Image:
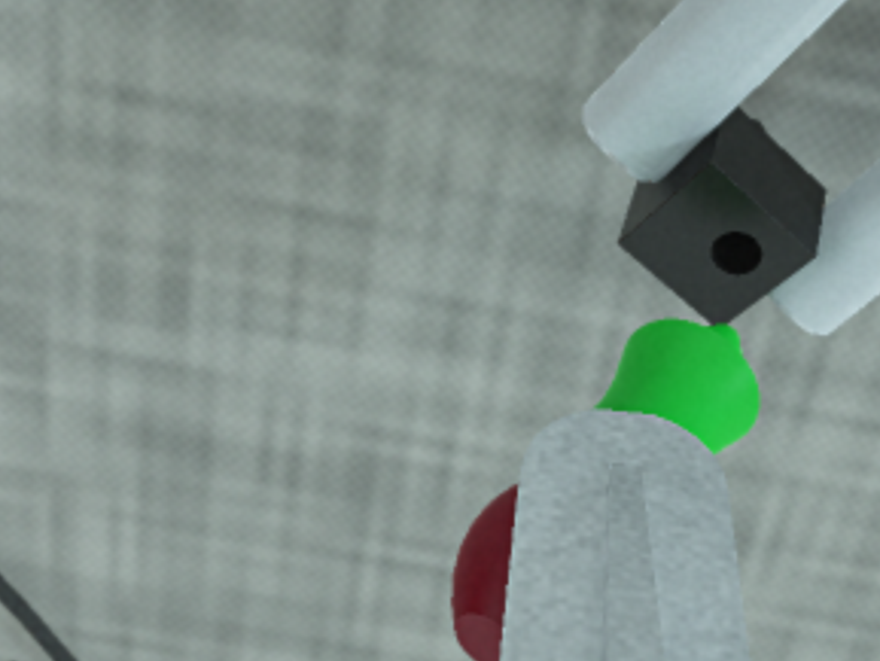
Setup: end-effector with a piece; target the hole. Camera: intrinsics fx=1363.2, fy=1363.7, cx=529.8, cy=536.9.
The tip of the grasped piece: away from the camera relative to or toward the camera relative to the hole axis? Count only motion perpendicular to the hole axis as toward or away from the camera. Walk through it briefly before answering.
Leading end at (725, 337), hole at (736, 253)
Gap along the axis ≈ 14.2 mm
Pushed straight in, it lands at (740, 269)
Its miss has a component of 15.4 px away from the camera
Scale that way ≈ 6.58 px/mm
Offset = 15.4 / 6.58 = 2.3 mm
Answer: away
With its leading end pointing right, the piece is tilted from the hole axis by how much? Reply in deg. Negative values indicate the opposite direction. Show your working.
Leading end at (725, 337)
50 mm back along its center line: (521, 600)
If it were straight, that would be at (659, 651)
The difference has a component of 145.7 px left
At about 10.2 px/mm, that's 145.7 / 10.2 = 14.3 mm
Its tail end leans asin(14.3 / 50) = 17° that way, so its leading end points right
Answer: 17
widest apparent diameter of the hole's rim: 52 px
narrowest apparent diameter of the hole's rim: 43 px
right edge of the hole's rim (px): (761, 258)
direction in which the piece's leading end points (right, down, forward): [0.49, -0.61, 0.62]
